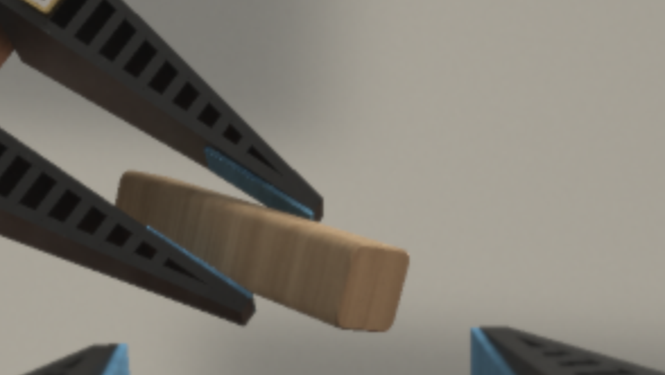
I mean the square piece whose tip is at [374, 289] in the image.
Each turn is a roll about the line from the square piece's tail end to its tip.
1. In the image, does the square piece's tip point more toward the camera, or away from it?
toward

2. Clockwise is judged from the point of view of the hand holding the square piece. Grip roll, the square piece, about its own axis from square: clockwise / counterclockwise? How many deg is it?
clockwise, 30 deg

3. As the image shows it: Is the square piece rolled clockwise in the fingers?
no
